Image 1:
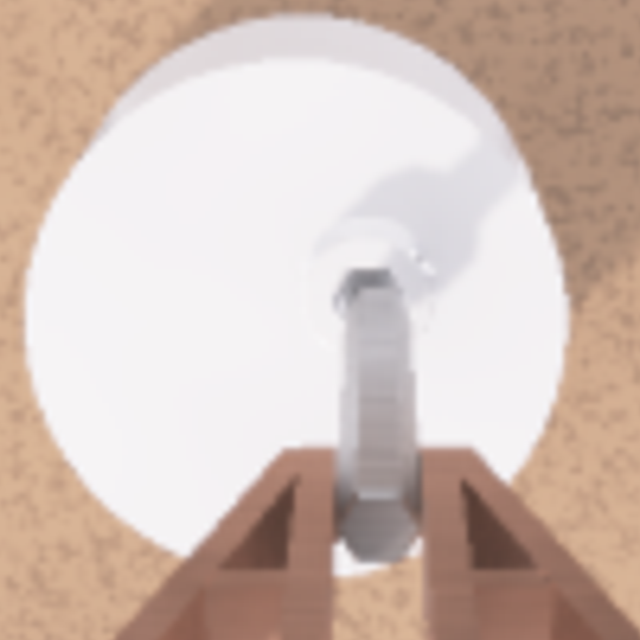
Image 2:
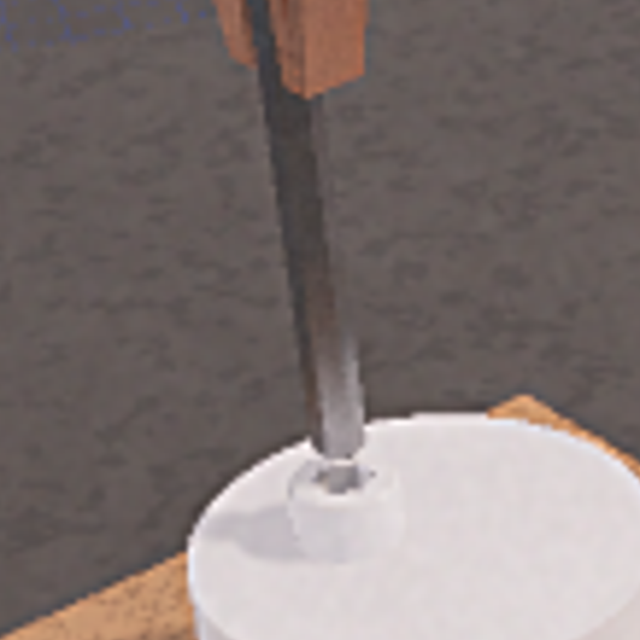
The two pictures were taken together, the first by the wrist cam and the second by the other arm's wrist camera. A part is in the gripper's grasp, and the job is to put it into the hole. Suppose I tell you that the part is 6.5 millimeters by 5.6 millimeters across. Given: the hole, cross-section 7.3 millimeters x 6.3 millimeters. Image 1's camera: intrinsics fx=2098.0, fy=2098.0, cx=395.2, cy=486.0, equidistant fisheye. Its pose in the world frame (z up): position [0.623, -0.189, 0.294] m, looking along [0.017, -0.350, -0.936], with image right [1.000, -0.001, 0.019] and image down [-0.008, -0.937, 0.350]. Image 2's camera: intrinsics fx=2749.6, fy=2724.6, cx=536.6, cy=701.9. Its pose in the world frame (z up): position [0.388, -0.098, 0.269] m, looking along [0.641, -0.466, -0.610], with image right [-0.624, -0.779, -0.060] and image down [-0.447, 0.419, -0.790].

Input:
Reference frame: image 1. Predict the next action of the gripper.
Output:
Move the part 0.9 mm left and 0.7 mm towards the camera. Then push it straight in.
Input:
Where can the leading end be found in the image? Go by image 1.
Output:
(377, 314)
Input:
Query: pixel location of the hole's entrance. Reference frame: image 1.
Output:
(367, 299)
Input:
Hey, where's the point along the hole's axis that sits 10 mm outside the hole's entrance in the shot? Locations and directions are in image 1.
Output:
(368, 327)
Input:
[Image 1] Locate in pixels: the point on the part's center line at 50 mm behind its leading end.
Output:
(378, 482)
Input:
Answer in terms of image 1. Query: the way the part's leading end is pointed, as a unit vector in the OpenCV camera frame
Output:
[-0.01, -0.33, 0.94]
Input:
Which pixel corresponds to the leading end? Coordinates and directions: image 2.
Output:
(340, 448)
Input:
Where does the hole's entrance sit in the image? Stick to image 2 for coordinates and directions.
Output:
(343, 477)
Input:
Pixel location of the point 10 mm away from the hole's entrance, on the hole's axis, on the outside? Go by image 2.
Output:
(334, 406)
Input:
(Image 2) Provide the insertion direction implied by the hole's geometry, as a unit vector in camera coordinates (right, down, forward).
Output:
[0.06, 0.79, 0.61]
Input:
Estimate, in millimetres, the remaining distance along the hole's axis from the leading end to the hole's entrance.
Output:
3.4 mm
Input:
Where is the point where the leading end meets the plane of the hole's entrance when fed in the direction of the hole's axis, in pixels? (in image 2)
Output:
(343, 472)
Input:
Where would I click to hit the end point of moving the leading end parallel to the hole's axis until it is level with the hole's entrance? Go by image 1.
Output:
(377, 305)
